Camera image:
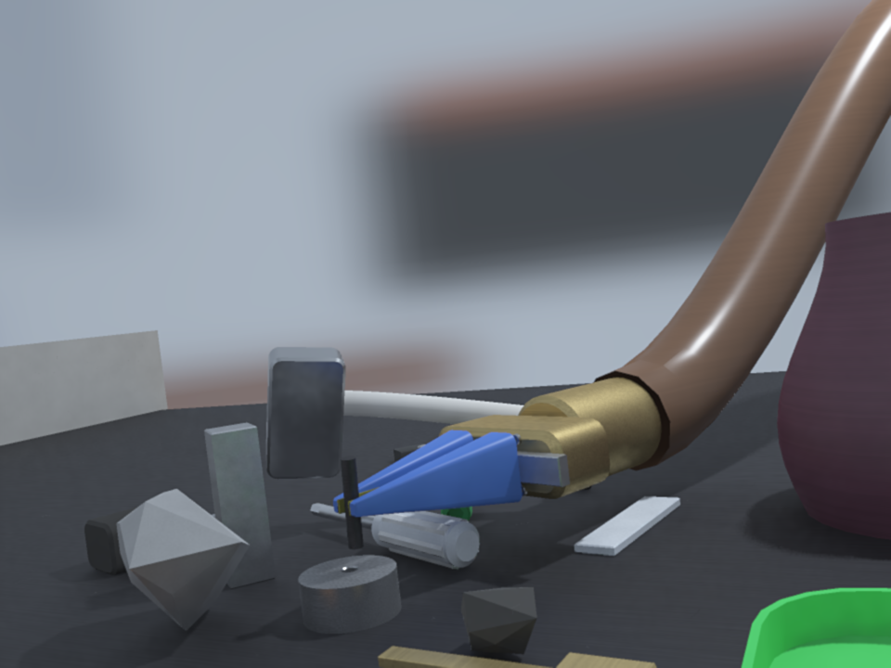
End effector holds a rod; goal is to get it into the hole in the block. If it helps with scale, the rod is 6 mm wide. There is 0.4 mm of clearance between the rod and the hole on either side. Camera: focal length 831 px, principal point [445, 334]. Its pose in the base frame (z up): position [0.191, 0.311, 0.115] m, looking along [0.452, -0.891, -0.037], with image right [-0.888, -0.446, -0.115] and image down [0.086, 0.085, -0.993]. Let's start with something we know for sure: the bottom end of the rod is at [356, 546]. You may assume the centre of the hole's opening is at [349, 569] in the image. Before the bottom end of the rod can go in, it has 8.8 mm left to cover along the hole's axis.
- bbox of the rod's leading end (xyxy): [348, 543, 363, 549]
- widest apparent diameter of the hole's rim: 17 px
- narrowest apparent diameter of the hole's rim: 5 px
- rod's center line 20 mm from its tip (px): [351, 496]
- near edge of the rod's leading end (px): [356, 549]
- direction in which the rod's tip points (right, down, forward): [0.08, 0.99, 0.11]
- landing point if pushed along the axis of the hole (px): [358, 568]
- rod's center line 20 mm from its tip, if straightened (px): [349, 495]
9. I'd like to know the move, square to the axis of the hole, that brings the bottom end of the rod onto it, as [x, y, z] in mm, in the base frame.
[3.4, 1.1, 0.0]
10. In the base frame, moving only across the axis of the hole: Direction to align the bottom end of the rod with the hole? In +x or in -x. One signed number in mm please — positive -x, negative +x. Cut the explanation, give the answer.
-3.4
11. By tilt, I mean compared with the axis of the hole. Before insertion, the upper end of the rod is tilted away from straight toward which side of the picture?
Right
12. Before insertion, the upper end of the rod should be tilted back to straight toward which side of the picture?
Left
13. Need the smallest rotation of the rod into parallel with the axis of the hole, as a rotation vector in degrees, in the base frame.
[3, 4, 0]
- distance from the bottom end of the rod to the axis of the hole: 3.6 mm
